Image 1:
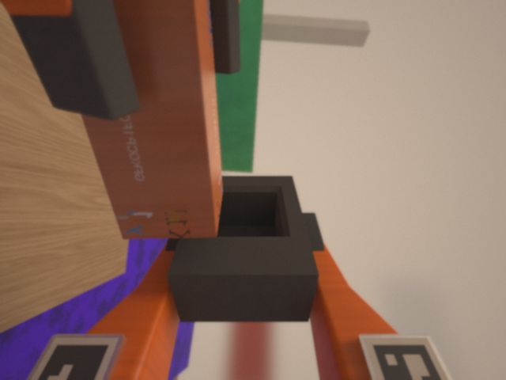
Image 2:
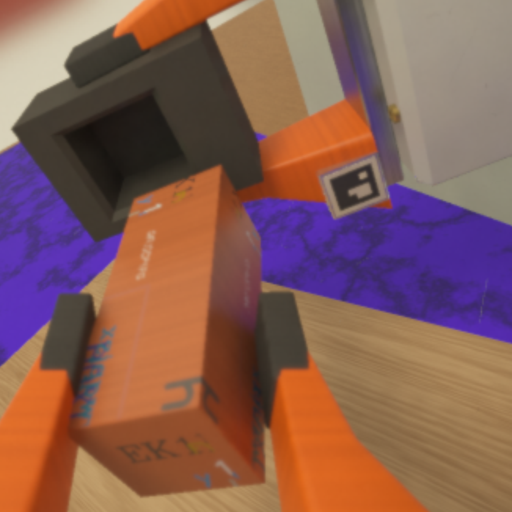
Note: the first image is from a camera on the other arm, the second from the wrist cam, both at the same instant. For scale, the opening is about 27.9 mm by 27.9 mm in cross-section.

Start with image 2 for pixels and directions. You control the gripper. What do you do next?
Tilt the held block's rear end 3° right, pivoting on its tip. Turn it 2° clockwise, as seen from its rear end. Shift the held block 21.0 mm left and 10.8 mm closer to the camera. Then push it straight in.

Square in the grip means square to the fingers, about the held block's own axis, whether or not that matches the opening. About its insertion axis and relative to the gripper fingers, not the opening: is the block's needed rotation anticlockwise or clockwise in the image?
clockwise

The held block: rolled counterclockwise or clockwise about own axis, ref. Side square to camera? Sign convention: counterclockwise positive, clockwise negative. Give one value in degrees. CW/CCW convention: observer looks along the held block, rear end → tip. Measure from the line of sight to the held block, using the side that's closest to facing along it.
+33
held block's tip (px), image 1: x=180, y=212
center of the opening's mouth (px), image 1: x=244, y=207
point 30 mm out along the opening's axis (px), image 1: x=242, y=132
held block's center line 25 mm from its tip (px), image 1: x=167, y=139
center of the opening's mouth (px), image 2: x=131, y=161
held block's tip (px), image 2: x=198, y=218
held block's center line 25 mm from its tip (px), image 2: x=189, y=280
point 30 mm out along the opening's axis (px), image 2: x=112, y=227
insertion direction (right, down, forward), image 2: [0.06, -0.63, 0.78]
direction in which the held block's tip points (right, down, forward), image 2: [0.11, -0.64, 0.76]
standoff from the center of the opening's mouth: 6.5 mm
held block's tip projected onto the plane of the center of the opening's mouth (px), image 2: x=199, y=205
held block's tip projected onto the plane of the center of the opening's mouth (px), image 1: x=183, y=227

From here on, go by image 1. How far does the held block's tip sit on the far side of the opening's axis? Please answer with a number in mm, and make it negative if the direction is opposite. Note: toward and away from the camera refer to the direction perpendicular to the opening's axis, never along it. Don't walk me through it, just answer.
-7.0

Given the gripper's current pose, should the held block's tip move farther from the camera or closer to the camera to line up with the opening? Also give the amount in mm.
7.0 mm farther
